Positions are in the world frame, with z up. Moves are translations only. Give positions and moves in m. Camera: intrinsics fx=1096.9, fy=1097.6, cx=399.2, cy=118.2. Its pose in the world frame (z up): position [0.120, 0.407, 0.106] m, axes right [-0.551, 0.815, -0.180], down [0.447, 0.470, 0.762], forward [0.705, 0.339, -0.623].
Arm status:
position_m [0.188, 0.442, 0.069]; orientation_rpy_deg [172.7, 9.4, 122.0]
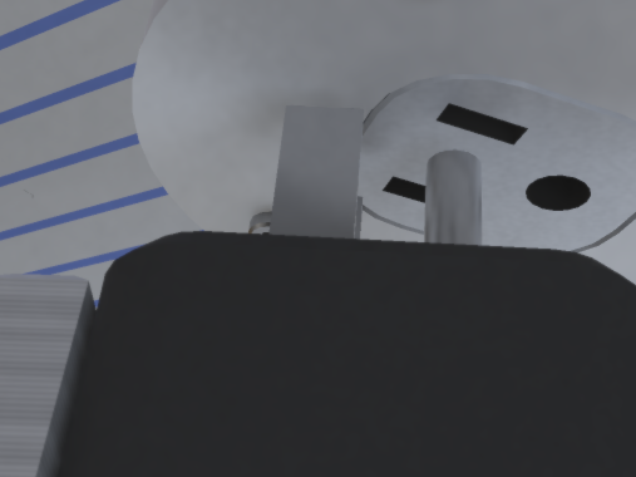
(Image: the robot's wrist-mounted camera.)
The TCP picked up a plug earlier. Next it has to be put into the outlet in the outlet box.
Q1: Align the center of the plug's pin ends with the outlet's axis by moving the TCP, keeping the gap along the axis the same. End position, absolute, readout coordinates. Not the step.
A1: [0.188, 0.454, 0.068]
